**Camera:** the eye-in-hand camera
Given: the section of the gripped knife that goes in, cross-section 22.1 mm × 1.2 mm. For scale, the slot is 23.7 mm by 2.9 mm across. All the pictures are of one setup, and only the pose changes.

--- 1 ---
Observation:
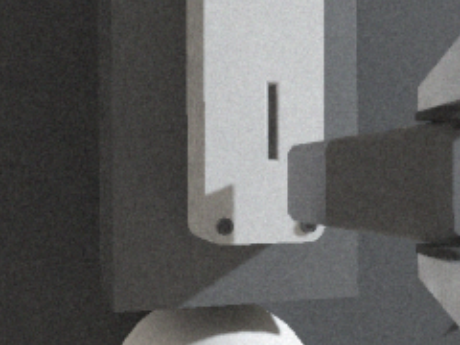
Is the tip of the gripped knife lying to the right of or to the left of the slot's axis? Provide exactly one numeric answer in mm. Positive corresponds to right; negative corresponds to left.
2.4
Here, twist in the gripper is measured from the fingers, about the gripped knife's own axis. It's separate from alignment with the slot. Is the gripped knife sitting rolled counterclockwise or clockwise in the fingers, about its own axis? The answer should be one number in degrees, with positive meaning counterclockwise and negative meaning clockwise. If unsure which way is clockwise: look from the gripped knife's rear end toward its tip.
0
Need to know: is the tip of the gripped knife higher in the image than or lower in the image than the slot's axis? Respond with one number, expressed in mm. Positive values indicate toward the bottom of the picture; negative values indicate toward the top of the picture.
19.0
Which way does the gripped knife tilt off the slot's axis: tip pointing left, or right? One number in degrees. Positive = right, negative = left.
0
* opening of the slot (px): (272, 121)
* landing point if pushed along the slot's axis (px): (280, 183)
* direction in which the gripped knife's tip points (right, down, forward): [-0.43, -0.01, 0.90]

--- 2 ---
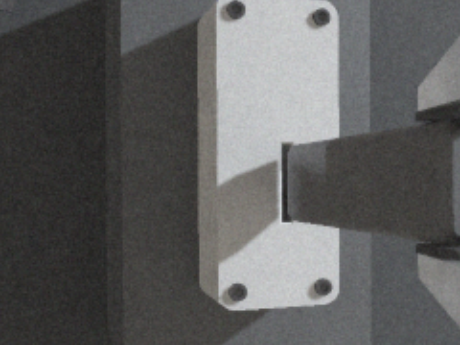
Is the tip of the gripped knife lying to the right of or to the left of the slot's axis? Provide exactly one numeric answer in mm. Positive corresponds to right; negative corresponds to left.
0.0
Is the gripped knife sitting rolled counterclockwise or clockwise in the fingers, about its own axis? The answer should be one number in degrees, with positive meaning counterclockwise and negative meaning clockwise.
0
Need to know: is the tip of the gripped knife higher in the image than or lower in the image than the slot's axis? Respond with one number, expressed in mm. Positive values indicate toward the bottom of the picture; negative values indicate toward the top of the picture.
0.0
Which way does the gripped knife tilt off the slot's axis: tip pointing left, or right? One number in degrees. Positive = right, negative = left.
0
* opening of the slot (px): (286, 183)
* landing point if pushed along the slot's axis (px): (286, 183)
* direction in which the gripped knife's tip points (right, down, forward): [-0.43, -0.01, 0.90]

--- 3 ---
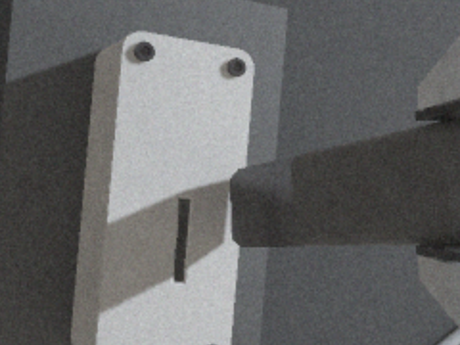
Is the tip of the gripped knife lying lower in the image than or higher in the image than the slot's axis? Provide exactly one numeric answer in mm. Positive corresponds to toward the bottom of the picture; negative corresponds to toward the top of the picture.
-11.2
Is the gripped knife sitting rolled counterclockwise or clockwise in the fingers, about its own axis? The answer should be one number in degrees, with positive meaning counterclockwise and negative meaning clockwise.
0
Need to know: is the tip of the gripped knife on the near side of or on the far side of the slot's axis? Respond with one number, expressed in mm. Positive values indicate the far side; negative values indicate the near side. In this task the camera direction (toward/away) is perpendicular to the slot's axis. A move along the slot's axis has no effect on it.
12.0
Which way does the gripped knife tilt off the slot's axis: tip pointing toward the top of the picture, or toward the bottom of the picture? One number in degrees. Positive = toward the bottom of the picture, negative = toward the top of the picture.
5
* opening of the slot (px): (182, 240)
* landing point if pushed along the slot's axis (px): (230, 208)
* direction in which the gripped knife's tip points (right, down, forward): [-0.57, 0.06, 0.82]

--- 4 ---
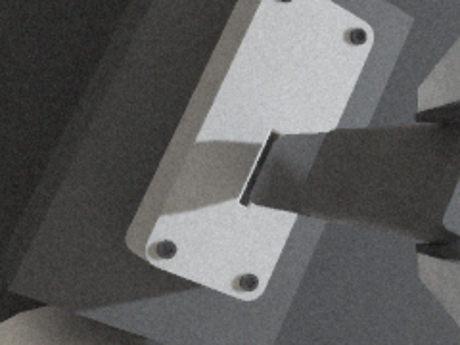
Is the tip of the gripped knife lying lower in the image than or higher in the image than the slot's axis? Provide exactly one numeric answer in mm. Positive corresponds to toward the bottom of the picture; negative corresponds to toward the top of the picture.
0.1
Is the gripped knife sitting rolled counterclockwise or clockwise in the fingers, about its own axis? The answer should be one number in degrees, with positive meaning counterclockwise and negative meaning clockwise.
-25
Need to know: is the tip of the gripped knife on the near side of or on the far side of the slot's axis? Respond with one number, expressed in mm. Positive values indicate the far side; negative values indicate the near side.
0.3
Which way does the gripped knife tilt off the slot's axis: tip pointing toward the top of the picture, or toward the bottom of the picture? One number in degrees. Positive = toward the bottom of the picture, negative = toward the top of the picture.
0
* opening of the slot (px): (259, 168)
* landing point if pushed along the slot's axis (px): (260, 169)
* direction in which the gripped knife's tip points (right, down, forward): [-0.50, -0.04, 0.87]

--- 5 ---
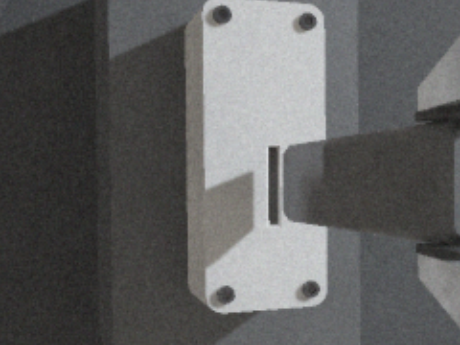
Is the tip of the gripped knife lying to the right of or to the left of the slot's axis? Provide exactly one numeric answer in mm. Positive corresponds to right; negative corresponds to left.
1.8
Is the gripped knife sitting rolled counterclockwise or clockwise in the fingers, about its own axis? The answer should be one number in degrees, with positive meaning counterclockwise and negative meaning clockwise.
0
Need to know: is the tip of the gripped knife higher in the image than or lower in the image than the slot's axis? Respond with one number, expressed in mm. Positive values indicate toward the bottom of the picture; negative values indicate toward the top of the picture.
-0.9
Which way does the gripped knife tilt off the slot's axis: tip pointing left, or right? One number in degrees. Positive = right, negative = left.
-1
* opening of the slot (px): (273, 186)
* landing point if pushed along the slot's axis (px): (279, 183)
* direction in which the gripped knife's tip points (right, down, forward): [-0.44, -0.01, 0.90]

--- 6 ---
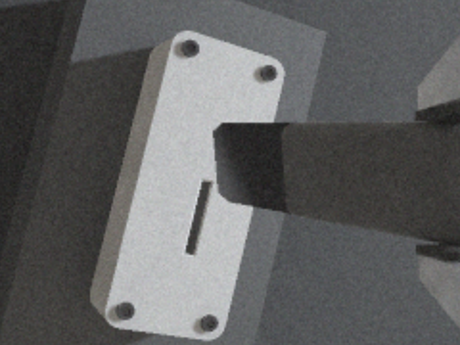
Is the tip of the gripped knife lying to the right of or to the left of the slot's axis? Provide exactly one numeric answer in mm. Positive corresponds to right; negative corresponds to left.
-1.2
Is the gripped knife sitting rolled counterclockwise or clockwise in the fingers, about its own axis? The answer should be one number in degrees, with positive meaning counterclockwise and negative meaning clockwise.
6
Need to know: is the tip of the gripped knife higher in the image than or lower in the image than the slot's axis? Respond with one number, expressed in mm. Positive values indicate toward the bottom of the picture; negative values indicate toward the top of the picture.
-17.7
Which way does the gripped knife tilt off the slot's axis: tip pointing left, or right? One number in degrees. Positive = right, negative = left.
-7
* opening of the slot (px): (198, 217)
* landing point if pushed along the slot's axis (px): (193, 161)
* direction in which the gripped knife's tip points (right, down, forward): [-0.60, -0.06, 0.80]

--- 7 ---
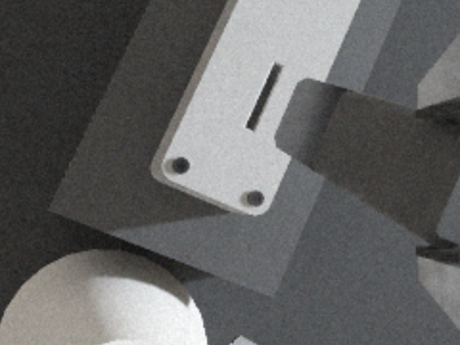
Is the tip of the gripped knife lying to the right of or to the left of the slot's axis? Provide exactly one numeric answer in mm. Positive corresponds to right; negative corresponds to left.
-0.6
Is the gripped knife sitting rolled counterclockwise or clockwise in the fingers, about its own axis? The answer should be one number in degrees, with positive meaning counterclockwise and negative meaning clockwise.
-21
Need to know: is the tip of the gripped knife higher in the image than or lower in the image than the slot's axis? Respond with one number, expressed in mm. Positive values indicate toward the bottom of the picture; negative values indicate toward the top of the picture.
7.0
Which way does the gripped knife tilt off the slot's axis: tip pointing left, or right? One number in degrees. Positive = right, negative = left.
-1
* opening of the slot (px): (263, 96)
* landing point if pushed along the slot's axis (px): (262, 117)
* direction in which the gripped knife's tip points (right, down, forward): [-0.43, -0.20, 0.88]

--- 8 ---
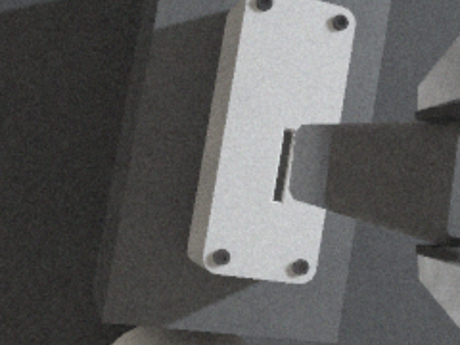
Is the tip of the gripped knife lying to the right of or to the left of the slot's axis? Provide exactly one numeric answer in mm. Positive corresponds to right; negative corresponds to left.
-2.8
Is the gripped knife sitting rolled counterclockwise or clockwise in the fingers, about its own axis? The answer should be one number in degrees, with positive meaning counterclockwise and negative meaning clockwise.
-6
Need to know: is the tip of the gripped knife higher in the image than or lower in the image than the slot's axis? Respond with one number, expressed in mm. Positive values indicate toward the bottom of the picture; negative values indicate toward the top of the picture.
-0.9
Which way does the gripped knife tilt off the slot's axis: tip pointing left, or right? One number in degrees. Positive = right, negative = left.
1
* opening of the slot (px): (283, 165)
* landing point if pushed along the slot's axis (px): (274, 163)
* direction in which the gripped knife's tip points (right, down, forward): [-0.42, -0.07, 0.91]
